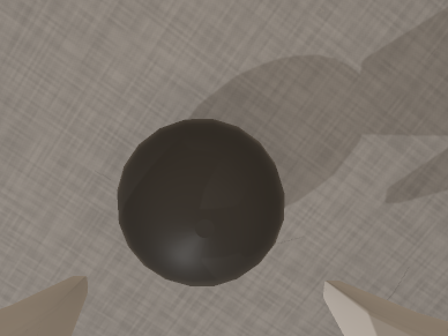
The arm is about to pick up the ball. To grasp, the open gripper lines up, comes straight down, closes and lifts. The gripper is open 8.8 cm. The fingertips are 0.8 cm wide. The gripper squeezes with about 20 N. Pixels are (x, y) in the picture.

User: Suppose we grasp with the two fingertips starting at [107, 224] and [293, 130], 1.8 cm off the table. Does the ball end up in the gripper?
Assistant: Yes.
